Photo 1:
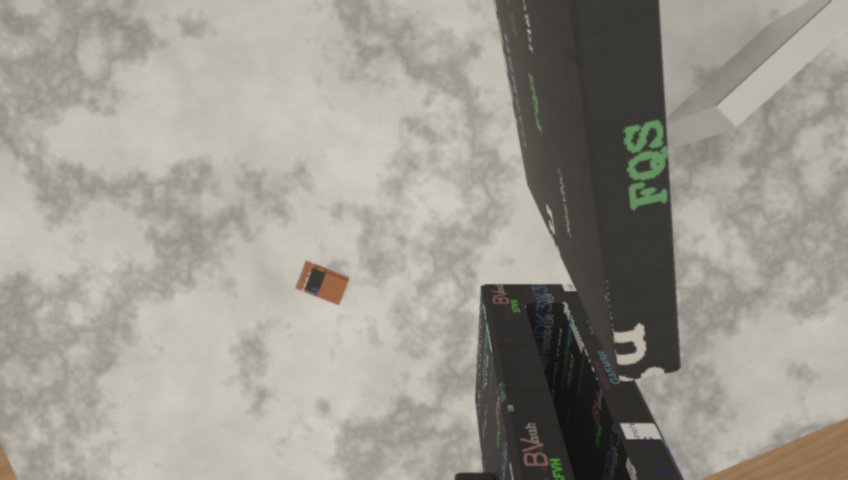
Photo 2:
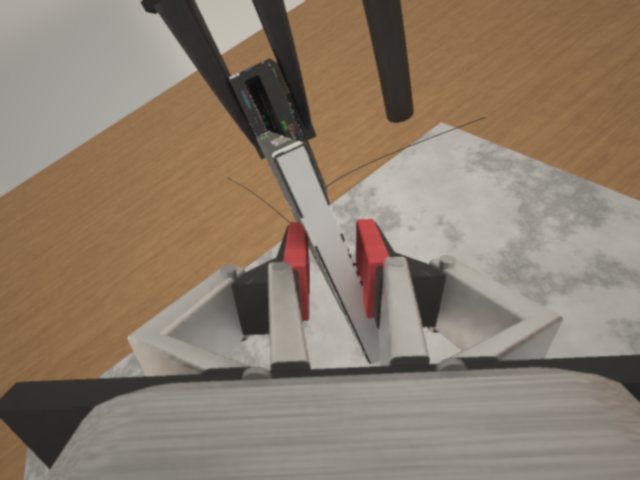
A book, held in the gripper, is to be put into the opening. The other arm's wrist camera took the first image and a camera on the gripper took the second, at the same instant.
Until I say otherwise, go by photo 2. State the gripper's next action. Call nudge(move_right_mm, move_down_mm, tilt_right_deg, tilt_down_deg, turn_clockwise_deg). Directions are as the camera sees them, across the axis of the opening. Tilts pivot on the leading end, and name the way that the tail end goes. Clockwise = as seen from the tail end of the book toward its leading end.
nudge(-8.8, -32.3, -13, 5, 0)
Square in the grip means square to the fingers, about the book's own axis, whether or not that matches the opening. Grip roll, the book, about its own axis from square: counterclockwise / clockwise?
Counterclockwise
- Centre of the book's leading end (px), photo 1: (580, 248)
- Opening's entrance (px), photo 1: (588, 429)
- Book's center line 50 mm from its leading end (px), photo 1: (548, 23)
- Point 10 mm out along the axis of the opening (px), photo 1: (595, 390)
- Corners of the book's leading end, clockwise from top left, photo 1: (527, 184), (558, 176), (681, 371), (621, 383)
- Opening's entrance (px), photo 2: (280, 143)
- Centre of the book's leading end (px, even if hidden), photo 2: (291, 195)
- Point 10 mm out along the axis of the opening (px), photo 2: (278, 145)
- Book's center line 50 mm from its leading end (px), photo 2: (304, 215)
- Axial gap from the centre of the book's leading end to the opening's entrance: 22 mm
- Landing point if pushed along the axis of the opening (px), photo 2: (293, 186)
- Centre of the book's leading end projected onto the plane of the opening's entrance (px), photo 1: (569, 329)
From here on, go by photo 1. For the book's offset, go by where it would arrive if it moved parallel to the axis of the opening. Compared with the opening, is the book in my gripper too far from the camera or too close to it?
It's too far from the camera.
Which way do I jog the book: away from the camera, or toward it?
toward
